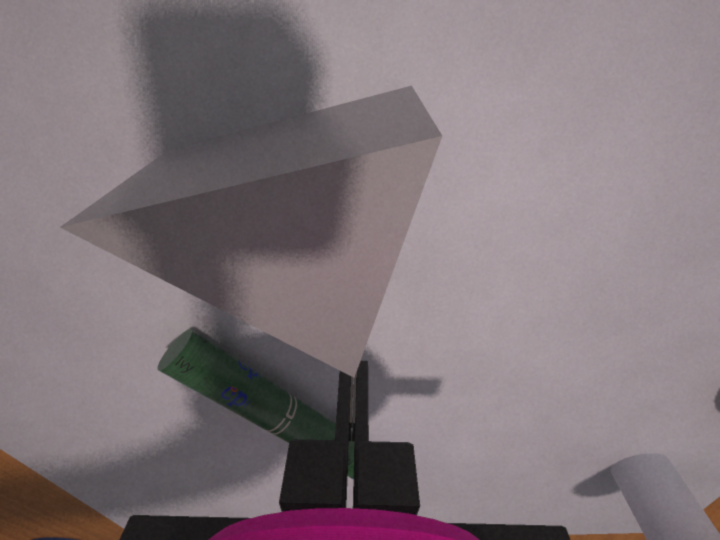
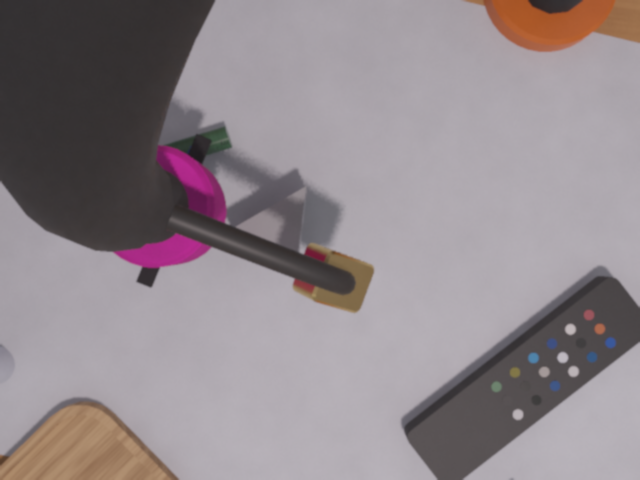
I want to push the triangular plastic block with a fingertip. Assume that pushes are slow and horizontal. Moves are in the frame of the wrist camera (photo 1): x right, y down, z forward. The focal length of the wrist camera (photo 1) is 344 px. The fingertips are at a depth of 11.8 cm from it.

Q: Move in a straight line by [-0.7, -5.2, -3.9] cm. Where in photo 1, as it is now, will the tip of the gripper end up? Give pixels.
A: [320, 191]

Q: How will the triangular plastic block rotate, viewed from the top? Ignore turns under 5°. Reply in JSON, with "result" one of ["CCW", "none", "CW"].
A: {"result": "CCW"}

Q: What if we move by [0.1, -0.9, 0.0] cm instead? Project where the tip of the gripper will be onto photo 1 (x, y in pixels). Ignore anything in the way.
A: [356, 344]

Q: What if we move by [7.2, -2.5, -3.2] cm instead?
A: [640, 304]

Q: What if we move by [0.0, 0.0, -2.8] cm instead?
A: [352, 400]
